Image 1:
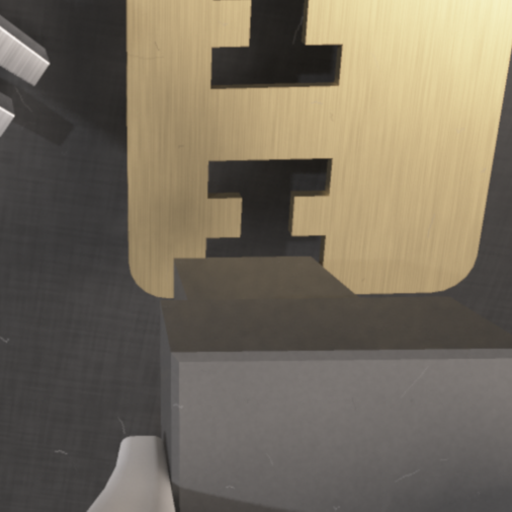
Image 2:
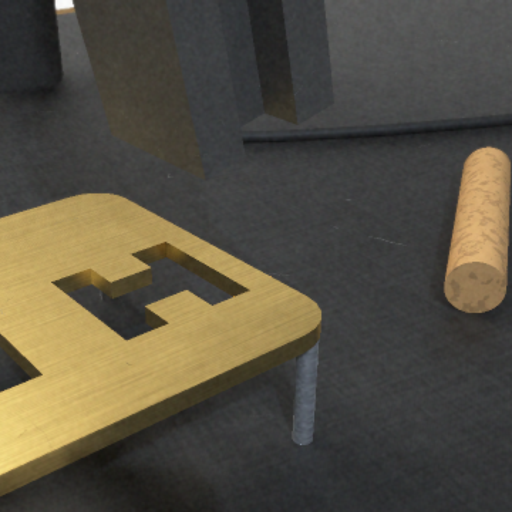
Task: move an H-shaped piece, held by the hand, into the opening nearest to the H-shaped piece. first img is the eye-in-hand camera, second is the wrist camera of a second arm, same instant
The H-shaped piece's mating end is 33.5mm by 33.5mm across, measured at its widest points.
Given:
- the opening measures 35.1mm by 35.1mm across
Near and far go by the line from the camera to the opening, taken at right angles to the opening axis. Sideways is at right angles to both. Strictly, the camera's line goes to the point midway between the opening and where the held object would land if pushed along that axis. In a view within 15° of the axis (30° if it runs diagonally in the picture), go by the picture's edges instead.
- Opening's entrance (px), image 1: (267, 217)
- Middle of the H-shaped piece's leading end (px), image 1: (241, 323)
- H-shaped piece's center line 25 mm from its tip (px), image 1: (258, 355)
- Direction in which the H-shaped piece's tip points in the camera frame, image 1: [0.03, -0.15, 0.99]
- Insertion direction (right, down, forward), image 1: [0.00, -0.38, 0.93]
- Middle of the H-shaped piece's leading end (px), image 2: (218, 119)
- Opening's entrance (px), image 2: (148, 286)
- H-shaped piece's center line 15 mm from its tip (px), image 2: (204, 51)
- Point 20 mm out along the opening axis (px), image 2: (142, 209)
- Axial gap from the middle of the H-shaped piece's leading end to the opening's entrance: 41.5 mm
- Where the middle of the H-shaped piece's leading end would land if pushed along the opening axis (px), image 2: (221, 292)
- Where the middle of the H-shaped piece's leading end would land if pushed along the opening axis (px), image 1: (217, 254)
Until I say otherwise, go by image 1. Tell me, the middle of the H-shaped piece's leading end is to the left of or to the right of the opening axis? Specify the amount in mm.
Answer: 17.3 mm left
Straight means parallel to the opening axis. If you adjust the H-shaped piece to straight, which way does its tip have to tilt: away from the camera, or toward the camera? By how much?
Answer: Toward the camera, 13 degrees
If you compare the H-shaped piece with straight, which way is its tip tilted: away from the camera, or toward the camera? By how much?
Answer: Away from the camera, 13 degrees
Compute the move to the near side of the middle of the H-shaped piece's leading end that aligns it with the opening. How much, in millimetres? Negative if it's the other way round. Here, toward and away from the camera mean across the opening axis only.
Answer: 5.0
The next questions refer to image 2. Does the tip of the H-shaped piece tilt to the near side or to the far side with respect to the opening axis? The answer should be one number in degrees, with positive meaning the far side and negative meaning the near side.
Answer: 9
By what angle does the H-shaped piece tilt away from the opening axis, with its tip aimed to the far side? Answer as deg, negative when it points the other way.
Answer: 9
